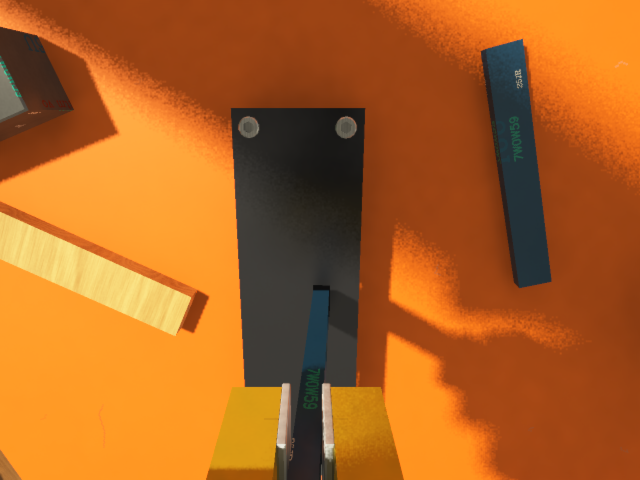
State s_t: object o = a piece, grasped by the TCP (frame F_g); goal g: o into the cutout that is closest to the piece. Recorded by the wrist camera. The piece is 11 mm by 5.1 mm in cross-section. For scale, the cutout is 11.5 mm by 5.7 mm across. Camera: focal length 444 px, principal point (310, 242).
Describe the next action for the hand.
It's lined up and straight, so push it straight in.
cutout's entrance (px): (321, 301)
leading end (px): (321, 306)
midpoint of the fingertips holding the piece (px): (306, 430)
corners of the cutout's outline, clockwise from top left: (313, 284), (330, 285), (329, 317), (313, 316)
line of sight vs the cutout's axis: 25°
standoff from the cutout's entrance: 4 mm
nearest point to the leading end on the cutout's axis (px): (320, 306)
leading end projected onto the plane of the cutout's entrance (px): (321, 301)
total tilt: 1°
